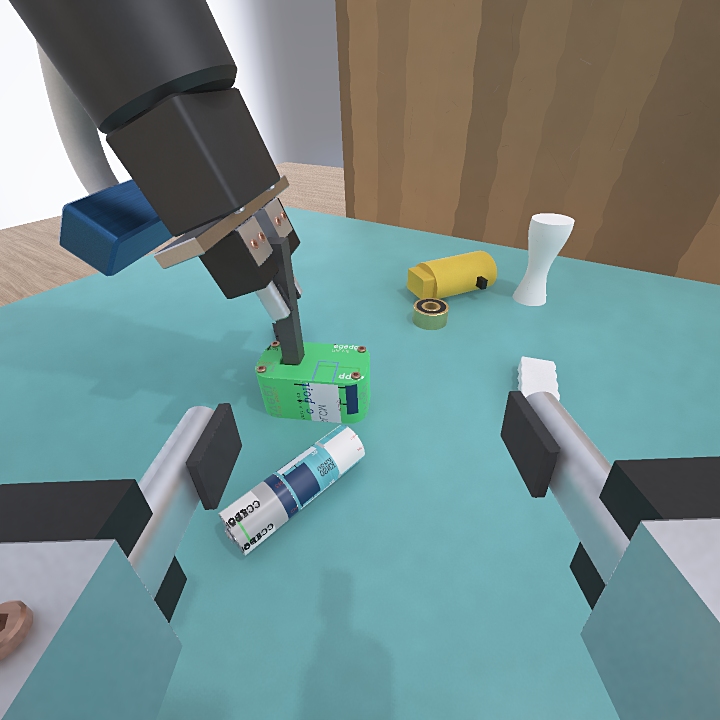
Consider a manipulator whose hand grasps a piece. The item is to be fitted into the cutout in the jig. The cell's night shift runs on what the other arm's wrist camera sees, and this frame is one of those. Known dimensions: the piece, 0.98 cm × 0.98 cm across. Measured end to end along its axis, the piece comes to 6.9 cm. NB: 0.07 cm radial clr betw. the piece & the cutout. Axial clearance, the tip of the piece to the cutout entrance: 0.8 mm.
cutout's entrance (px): [291, 358]
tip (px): [294, 358]
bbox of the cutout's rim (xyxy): [279, 352, 302, 364]
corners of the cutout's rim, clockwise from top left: [284, 352], [302, 353], [297, 364], [279, 363]
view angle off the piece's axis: 55°
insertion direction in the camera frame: [0.03, 0.79, 0.62]
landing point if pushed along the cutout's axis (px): [294, 359]
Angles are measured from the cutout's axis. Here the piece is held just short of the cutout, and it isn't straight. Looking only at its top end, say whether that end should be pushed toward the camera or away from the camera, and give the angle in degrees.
Toward the camera, 2°
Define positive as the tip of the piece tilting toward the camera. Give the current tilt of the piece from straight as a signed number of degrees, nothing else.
2
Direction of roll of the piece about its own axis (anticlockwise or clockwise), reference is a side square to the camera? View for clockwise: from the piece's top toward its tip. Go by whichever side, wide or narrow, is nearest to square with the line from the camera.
clockwise
